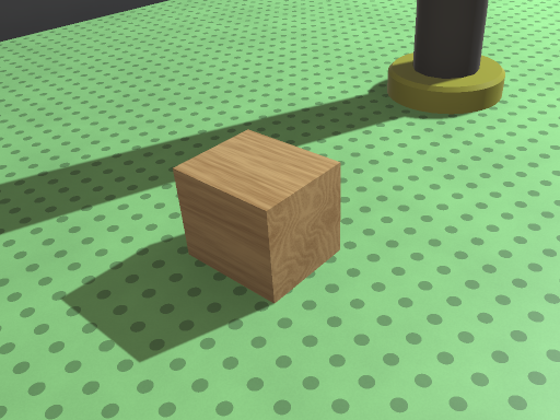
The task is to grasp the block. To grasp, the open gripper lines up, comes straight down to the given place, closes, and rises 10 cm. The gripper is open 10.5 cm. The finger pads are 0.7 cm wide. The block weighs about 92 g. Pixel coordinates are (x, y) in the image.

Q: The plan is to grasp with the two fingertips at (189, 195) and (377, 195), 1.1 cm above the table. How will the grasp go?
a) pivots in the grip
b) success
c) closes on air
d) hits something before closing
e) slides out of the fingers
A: e
